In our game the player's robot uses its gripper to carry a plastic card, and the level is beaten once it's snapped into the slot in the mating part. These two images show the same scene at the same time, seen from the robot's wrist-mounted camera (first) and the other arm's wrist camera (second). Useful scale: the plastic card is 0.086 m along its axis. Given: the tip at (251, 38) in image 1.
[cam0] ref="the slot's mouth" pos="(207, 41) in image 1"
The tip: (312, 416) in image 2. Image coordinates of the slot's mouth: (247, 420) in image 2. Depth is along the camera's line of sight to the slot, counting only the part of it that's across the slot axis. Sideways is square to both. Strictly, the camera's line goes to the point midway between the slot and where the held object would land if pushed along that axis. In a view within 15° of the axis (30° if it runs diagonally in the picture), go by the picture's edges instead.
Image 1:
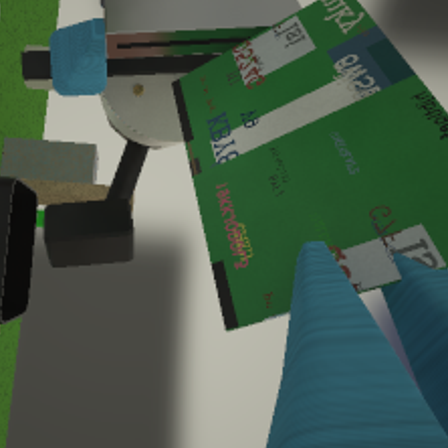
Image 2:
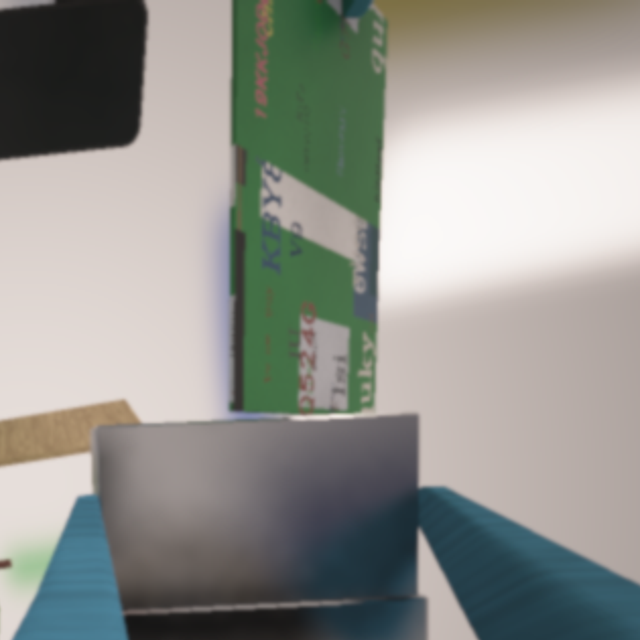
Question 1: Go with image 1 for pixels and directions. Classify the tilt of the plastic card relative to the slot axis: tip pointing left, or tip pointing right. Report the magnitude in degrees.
Left, 1°
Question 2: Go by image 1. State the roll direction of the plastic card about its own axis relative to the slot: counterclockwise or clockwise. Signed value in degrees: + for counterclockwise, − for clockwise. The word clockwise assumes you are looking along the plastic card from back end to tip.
31
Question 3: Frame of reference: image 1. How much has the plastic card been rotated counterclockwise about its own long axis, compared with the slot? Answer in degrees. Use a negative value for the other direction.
31
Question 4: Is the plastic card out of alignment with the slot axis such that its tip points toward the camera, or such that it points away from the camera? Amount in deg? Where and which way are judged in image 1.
Toward, 1°
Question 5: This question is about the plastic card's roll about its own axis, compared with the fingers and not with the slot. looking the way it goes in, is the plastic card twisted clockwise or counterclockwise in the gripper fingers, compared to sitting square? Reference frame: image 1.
counterclockwise
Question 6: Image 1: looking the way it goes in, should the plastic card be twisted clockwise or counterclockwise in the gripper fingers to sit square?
clockwise
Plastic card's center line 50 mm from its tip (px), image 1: (303, 154)
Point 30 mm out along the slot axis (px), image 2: (245, 265)
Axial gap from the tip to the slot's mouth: 0.4 mm
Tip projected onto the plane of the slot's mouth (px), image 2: (312, 418)
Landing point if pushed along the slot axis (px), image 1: (250, 37)
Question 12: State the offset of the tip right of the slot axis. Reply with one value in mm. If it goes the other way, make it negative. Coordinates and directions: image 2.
11.1
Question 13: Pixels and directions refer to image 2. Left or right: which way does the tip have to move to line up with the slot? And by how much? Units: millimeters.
Left, 11.1 mm
